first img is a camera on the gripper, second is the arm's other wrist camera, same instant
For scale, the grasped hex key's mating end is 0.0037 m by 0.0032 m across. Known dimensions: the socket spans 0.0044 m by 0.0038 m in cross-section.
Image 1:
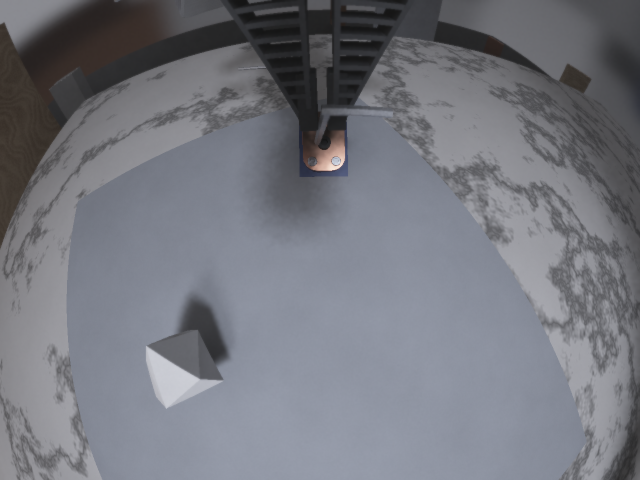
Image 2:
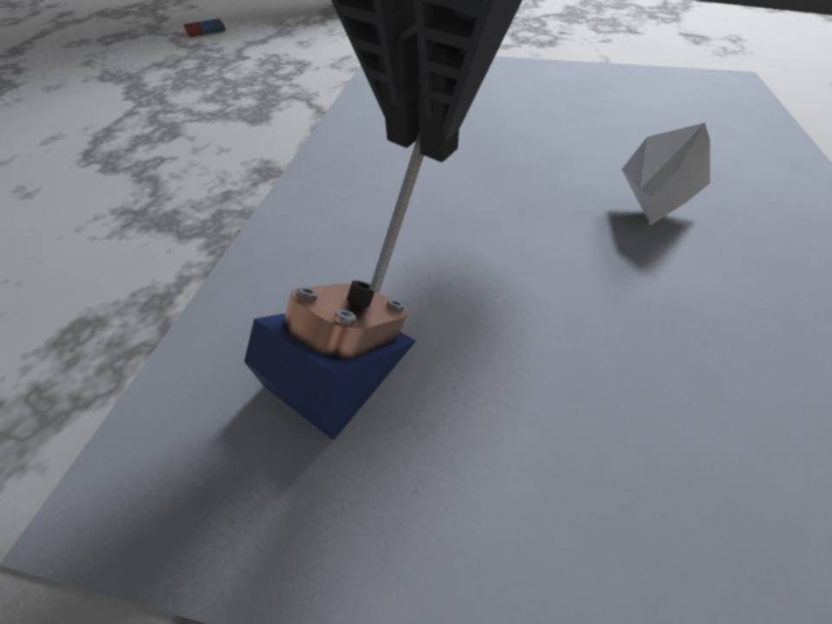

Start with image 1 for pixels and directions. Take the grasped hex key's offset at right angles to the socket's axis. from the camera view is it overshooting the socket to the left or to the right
to the left
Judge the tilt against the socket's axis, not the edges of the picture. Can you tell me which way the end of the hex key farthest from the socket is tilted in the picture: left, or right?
Right
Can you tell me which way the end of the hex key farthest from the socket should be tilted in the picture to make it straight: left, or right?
Left
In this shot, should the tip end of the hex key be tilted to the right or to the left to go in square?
It should be tilted to the right.
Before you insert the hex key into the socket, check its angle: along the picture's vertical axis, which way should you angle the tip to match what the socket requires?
Down
